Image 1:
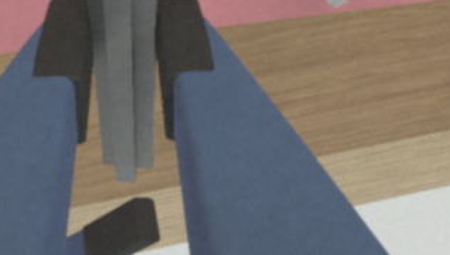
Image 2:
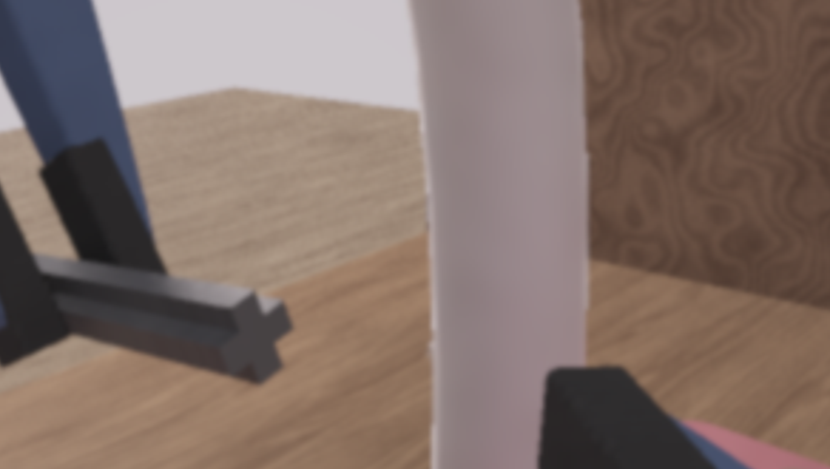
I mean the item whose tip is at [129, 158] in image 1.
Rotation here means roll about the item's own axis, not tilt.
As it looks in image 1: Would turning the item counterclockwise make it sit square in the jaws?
yes
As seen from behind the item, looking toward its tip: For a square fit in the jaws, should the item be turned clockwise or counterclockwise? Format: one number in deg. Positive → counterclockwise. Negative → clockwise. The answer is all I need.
9
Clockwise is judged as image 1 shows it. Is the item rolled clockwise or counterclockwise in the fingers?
clockwise
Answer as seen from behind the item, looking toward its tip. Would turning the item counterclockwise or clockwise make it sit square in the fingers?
counterclockwise
